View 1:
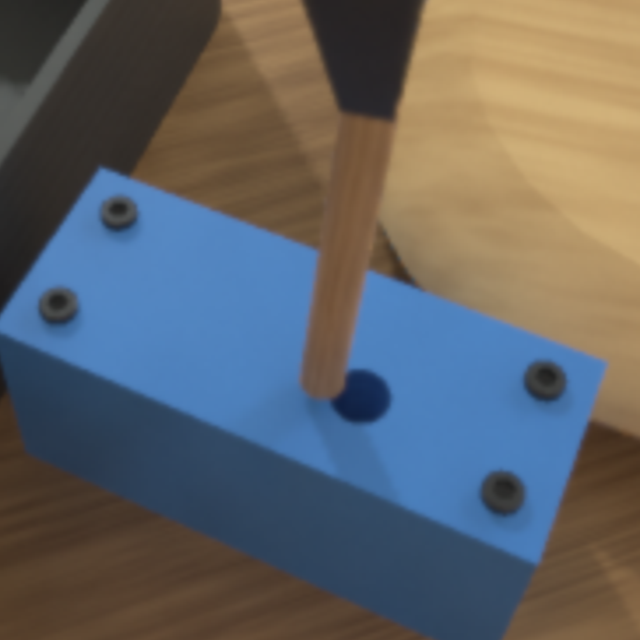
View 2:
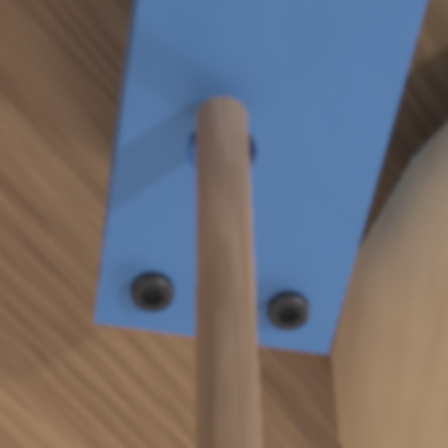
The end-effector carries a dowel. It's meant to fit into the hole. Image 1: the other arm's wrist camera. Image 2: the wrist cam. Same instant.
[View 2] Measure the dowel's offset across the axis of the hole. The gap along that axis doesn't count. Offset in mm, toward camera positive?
4 mm
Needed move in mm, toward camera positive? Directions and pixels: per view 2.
-4 mm
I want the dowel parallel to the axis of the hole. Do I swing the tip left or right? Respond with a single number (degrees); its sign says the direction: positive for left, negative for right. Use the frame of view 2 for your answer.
-1
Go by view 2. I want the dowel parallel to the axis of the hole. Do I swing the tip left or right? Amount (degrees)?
Right, 1 degree
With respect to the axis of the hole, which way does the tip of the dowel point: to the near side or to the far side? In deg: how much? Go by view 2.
Near side, 2 degrees
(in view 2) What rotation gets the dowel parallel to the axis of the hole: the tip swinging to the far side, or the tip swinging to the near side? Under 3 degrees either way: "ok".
ok
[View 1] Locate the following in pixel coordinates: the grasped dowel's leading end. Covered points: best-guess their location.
(321, 381)
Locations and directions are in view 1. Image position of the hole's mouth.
(360, 396)
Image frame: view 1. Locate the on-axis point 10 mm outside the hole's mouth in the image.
(367, 348)
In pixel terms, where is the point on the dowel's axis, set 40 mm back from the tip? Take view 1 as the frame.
(363, 145)
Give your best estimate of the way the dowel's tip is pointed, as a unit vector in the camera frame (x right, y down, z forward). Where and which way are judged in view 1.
[-0.03, 0.61, 0.79]
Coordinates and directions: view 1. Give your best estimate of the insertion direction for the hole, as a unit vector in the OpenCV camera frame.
[0.01, 0.61, 0.79]
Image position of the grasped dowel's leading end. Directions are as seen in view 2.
(221, 117)
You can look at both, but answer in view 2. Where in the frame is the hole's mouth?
(221, 151)
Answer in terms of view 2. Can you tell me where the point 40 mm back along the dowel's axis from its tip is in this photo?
(227, 412)
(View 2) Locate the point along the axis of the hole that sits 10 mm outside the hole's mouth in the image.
(221, 209)
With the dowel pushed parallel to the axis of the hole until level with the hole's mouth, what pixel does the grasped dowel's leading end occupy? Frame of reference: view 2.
(221, 110)
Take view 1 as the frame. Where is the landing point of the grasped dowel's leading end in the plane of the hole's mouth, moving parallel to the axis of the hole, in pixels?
(320, 386)
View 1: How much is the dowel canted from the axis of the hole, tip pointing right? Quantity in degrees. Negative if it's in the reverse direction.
-2
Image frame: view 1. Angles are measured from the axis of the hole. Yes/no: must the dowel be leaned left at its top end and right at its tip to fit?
yes
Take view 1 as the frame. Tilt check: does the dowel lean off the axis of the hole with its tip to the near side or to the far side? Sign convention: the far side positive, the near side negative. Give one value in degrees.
0
